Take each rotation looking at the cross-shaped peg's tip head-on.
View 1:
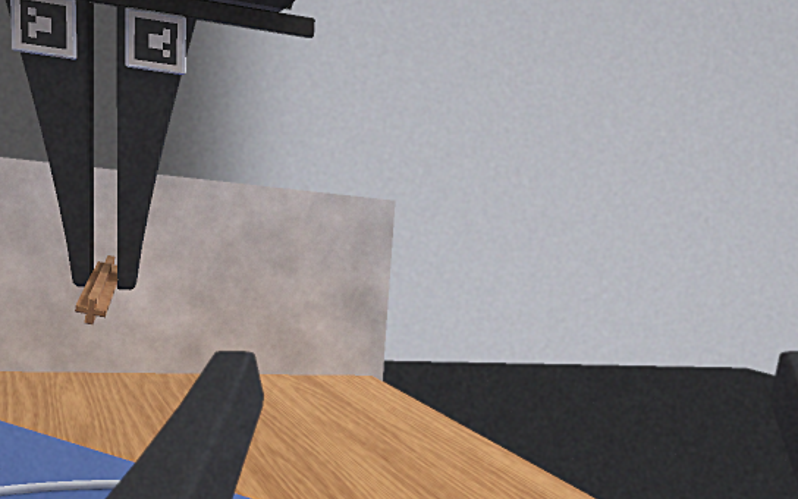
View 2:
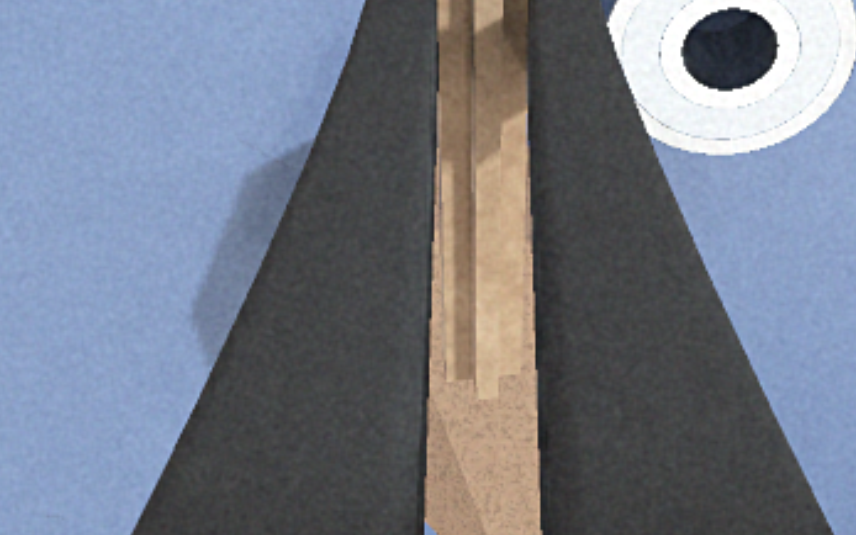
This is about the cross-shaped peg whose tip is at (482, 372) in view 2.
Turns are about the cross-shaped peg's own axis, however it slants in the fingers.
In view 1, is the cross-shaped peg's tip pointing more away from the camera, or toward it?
Toward

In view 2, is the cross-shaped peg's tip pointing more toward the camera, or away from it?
Away

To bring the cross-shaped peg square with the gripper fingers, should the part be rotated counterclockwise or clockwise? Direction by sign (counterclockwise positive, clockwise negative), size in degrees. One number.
8
